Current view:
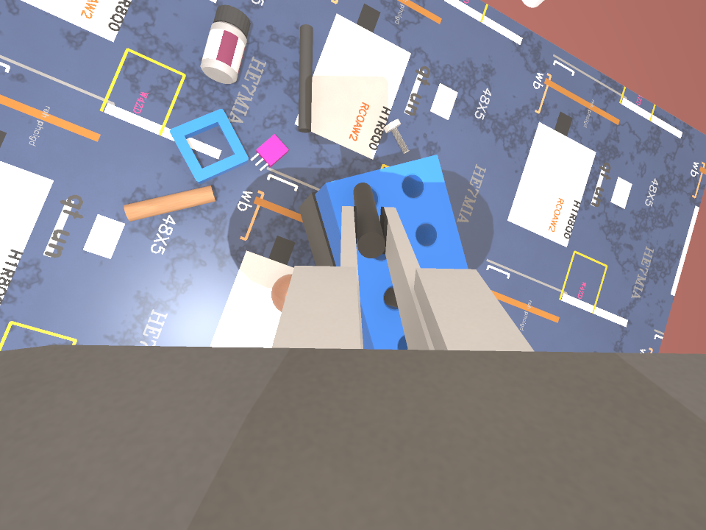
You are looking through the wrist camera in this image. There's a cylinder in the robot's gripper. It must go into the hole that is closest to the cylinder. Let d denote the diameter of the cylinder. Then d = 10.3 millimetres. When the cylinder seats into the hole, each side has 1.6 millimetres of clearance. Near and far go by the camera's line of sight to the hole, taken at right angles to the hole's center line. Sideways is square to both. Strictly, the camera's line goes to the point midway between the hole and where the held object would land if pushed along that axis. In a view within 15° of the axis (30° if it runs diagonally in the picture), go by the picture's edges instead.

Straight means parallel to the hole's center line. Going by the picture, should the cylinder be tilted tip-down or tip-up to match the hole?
tip-down

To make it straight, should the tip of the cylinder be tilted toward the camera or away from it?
The tip should be tilted 24° toward the camera.

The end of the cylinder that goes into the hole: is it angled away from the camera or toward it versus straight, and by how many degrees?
Away from the camera, 24°

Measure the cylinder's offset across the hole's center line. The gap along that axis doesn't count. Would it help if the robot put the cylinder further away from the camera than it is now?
Yes

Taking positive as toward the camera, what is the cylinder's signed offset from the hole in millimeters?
+2 mm

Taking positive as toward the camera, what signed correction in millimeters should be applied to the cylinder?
-2 mm

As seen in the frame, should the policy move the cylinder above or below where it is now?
Below
